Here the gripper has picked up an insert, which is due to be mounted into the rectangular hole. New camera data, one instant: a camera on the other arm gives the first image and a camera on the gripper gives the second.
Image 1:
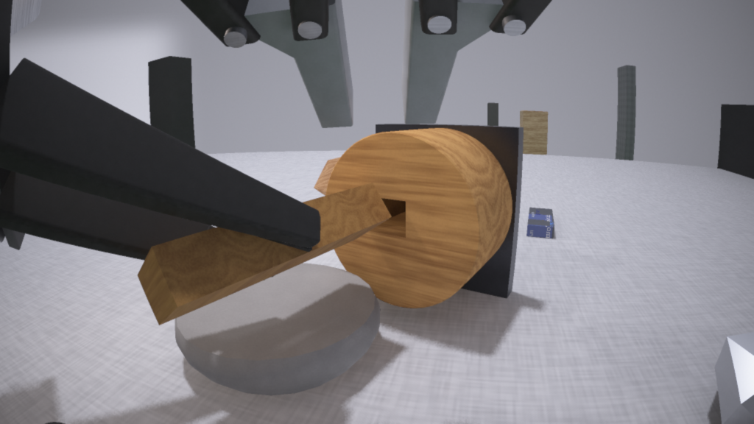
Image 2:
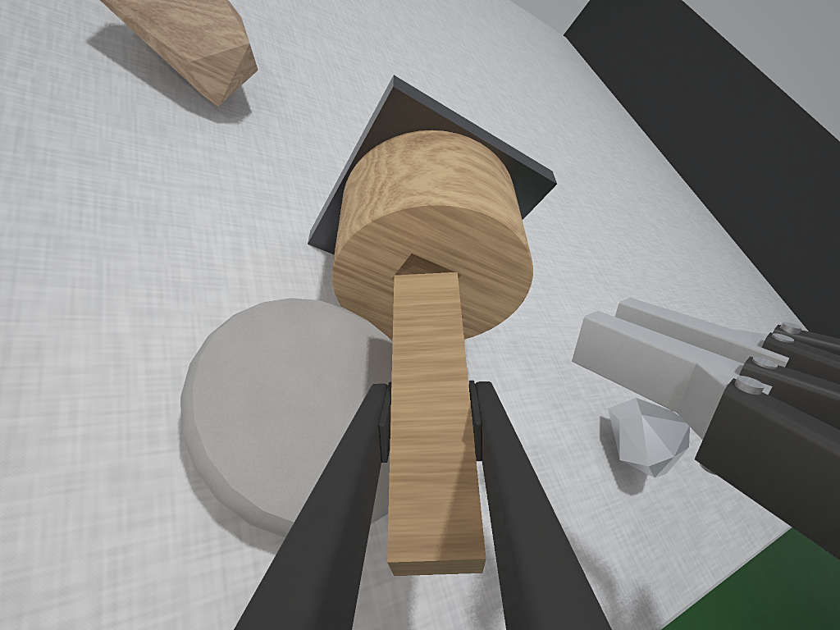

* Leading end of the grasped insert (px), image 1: (363, 212)
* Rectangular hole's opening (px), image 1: (383, 216)
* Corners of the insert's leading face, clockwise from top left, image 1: (338, 207), (372, 182), (391, 217), (355, 239)
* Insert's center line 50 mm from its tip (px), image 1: (274, 245)
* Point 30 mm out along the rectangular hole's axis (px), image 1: (340, 233)
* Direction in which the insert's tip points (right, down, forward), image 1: [0.57, -0.22, 0.79]
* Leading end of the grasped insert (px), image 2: (426, 288)
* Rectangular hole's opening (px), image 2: (426, 277)
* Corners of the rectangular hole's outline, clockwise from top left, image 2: (411, 253), (461, 274), (439, 298), (391, 279)
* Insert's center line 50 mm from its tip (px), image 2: (431, 407)
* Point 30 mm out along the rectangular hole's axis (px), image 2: (428, 336)
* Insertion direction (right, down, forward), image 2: [-0.02, -0.77, 0.64]
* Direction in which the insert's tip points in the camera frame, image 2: [-0.02, -0.77, 0.64]
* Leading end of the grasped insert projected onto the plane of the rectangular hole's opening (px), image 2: (425, 268)
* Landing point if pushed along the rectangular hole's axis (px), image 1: (378, 206)
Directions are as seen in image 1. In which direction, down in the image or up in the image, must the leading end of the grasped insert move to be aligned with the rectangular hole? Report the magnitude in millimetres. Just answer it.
Down, 4.8 mm
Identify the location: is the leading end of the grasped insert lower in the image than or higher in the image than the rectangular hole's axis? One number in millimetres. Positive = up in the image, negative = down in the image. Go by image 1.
4.8
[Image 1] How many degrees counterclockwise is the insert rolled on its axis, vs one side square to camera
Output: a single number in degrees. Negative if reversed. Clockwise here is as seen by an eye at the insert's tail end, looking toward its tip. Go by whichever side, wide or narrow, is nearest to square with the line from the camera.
11
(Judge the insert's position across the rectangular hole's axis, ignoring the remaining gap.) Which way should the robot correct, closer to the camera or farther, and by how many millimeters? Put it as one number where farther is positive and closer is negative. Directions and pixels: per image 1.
-0.8 mm
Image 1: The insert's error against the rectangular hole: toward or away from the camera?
Away
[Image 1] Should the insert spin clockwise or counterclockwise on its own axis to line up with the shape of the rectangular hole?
Clockwise
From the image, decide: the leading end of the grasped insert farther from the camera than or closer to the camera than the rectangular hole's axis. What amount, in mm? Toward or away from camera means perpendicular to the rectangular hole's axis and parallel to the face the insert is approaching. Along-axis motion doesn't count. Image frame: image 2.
Closer, 4.8 mm
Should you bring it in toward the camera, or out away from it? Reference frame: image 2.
Out away from it
